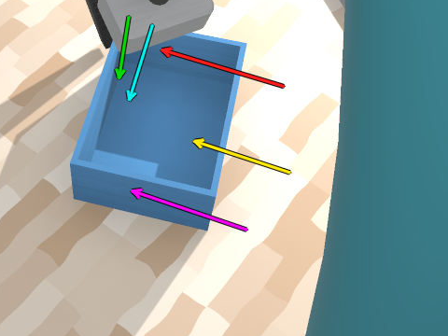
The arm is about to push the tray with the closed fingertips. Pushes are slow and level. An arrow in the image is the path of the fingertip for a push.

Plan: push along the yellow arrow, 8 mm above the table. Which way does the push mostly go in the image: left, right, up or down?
left

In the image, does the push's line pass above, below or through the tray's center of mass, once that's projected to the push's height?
Through it

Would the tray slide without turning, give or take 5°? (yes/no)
yes
